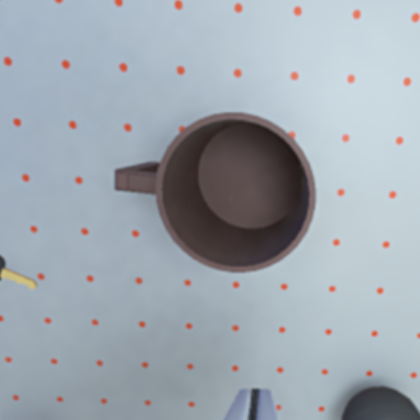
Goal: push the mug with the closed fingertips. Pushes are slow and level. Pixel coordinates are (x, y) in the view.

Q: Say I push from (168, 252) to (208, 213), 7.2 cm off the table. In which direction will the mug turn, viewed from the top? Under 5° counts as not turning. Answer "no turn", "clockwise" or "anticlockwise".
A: no turn
